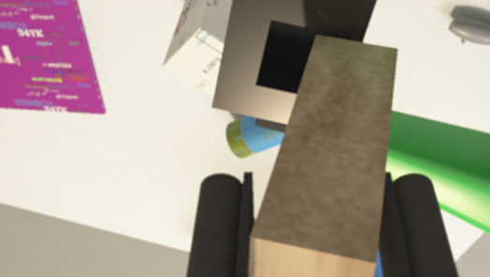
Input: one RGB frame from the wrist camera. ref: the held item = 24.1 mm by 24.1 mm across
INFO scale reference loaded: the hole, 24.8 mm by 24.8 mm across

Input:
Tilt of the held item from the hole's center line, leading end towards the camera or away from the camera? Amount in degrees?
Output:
away, 1 deg
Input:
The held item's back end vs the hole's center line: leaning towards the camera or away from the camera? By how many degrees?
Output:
towards, 1 deg
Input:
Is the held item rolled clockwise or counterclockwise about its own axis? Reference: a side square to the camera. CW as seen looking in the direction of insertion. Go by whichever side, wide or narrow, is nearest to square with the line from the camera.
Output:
counterclockwise
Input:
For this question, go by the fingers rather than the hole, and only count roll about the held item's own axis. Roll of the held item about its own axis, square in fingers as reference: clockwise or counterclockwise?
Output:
clockwise
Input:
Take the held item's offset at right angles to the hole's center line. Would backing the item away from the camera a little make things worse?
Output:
Yes
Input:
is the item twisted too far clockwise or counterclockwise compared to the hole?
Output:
counterclockwise
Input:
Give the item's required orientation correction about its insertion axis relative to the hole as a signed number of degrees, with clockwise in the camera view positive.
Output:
8°
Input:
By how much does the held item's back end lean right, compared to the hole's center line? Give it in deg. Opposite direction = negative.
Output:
-8
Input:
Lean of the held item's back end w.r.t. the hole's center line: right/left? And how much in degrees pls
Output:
left, 8 deg
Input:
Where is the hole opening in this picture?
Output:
(302, 62)
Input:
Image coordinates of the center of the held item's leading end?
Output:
(351, 75)
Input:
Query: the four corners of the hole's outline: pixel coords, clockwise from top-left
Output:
(270, 19), (352, 37), (331, 101), (255, 85)
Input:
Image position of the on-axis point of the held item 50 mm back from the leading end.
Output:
(328, 189)
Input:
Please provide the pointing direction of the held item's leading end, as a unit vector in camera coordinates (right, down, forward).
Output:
[0.20, -0.51, 0.83]
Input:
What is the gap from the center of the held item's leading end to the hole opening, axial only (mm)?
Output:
4 mm
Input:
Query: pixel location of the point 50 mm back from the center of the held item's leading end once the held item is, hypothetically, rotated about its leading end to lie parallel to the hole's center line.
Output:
(356, 195)
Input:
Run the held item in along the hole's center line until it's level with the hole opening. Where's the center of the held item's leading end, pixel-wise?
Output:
(351, 67)
